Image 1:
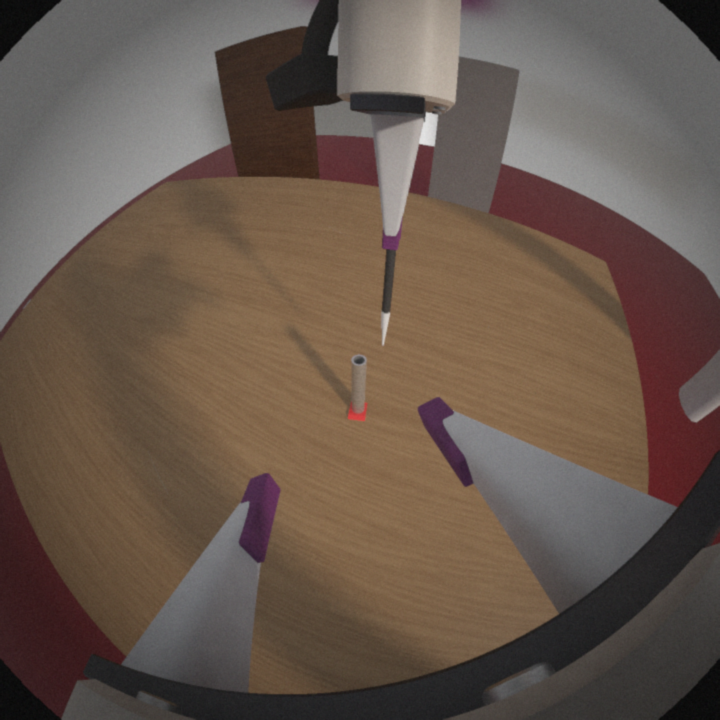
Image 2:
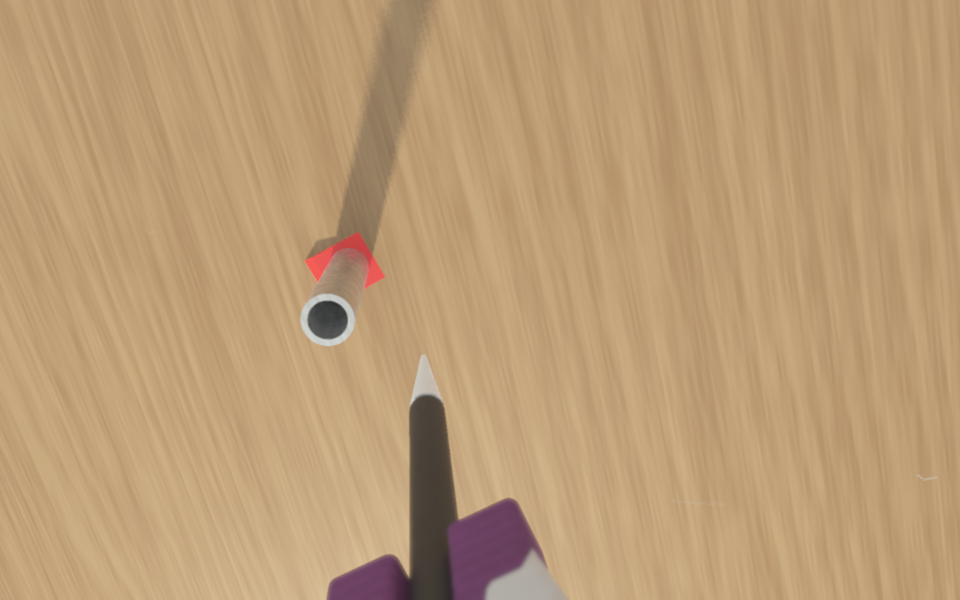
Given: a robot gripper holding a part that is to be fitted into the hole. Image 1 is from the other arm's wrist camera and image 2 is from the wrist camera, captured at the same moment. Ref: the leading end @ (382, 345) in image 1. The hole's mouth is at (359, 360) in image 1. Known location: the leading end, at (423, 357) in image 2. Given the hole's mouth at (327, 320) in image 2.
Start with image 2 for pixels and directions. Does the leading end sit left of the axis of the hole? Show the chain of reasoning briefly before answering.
Leading end at (423, 357), hole at (327, 320)
Gap along the axis ≈ 4.1 mm
Pushed straight in, it lands at (423, 351)
Its miss has a component of 99.2 px right
Scale that way ≈ 5.16 px/mm
Offset = 99.2 / 5.16 = 19.2 mm
Answer: No

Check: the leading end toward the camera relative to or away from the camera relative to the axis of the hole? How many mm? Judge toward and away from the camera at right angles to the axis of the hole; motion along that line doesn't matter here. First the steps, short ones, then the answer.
Image 2: leading end at (423, 357), hole at (327, 320)
Image 1: leading end at (382, 345), hole at (359, 360)
Let g be the gap along the axis, d the offset away from image 2's camera, and s the offset to the right in image 2
s ≈ 19.2 mm
In image 2 it looks -0.1 mm out along the axis: 0.26 g + 0.94 d - 0.23 s = -0.1
In image 1 it looks 10.8 mm out along the axis: 0.69 g - 0.52 d + 0.5 s = 10.8
Solving: g = 4.3 mm, d = 3.4 mm
Answer: Away, 3.4 mm
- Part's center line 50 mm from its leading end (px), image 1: (388, 282)
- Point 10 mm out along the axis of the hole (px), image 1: (359, 349)
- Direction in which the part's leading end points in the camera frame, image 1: [-0.02, 0.69, 0.72]
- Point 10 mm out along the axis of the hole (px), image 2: (322, 333)
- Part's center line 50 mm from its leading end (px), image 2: (430, 464)
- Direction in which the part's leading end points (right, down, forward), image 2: [-0.09, -0.22, 0.97]
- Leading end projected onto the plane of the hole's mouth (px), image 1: (382, 349)

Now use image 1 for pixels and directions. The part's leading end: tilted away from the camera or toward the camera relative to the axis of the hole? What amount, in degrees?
0 degrees
